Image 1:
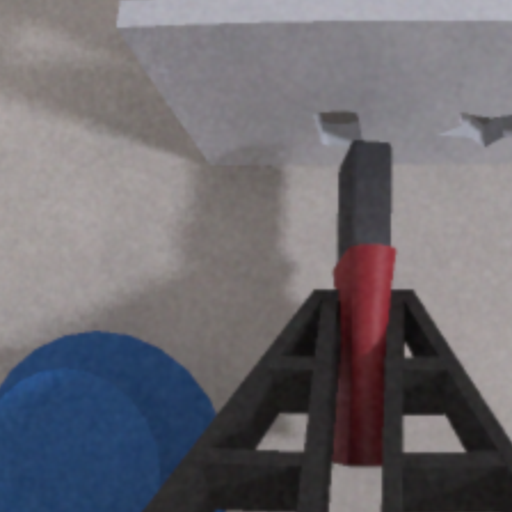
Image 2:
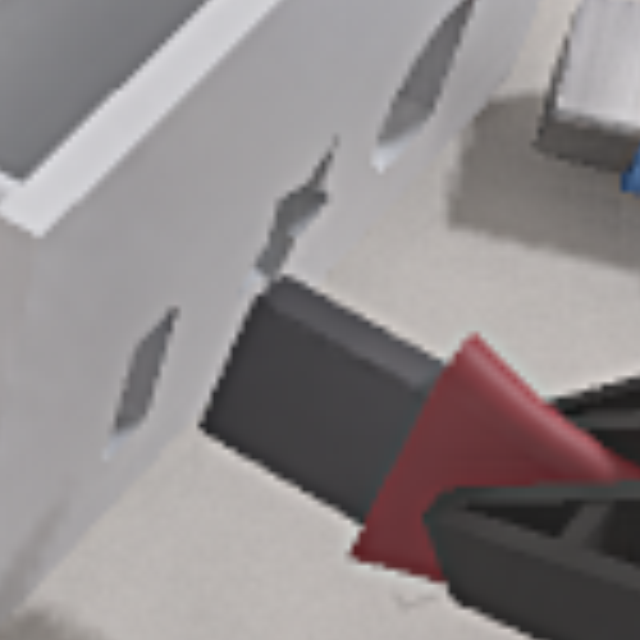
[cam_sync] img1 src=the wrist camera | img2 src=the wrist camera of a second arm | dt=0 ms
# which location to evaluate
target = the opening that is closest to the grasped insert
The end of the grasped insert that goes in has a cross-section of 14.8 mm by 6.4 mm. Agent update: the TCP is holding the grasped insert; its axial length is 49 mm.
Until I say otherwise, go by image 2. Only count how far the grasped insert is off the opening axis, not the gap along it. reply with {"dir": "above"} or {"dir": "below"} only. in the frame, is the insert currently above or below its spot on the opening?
{"dir": "above"}
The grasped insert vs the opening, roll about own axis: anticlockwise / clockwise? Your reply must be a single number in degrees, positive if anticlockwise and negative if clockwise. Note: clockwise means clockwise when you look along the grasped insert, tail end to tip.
-14
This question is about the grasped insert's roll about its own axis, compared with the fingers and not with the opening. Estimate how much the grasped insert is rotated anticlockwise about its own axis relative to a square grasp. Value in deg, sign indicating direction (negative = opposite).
-14
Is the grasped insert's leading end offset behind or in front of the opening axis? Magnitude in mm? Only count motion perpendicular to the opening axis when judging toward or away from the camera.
0.1 mm in front
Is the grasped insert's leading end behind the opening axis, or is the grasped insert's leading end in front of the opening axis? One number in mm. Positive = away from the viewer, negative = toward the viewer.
-0.1
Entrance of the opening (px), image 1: x=339, y=129
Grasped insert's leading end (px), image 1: x=364, y=155
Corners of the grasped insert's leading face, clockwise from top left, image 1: x=352, y=139, x=391, y=142, x=374, y=170, x=339, y=167
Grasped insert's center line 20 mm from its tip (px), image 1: x=362, y=277
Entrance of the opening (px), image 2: x=140, y=383
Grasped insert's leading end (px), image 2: x=239, y=352
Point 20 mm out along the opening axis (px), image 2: x=332, y=493
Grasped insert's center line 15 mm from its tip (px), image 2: x=386, y=436
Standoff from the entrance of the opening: 6.3 mm
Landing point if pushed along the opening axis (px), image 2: x=179, y=319
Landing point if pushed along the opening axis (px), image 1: x=365, y=119
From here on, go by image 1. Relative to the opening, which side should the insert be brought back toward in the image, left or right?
Left
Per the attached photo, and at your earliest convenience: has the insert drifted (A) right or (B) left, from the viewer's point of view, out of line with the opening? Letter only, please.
A
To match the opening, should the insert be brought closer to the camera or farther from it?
Farther
